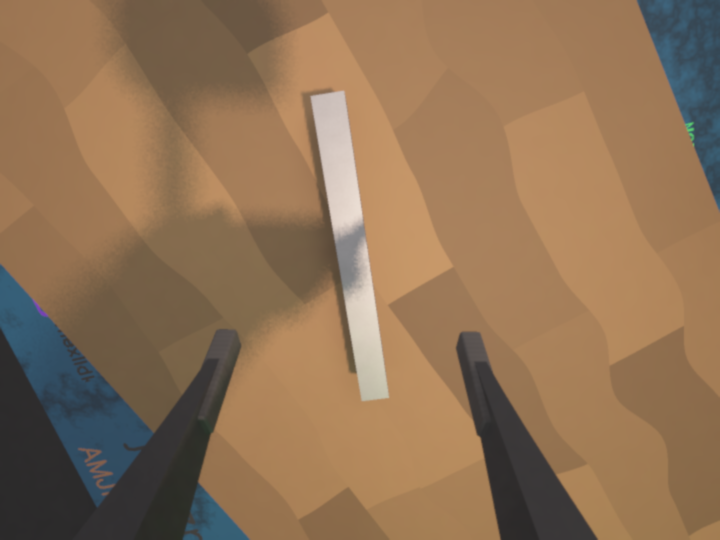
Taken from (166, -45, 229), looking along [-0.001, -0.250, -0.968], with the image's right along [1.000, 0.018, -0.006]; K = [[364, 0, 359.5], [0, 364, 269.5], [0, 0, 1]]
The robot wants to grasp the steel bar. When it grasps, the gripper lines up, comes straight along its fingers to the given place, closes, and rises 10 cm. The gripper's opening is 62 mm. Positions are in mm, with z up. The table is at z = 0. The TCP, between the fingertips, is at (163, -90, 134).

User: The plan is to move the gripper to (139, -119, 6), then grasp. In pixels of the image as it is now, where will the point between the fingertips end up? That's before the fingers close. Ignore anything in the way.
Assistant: (317, 292)

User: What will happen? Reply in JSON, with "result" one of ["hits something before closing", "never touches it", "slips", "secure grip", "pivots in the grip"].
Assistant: {"result": "hits something before closing"}

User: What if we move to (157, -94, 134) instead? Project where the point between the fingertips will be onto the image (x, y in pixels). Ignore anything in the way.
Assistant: (329, 351)

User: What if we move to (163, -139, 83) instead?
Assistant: (351, 390)
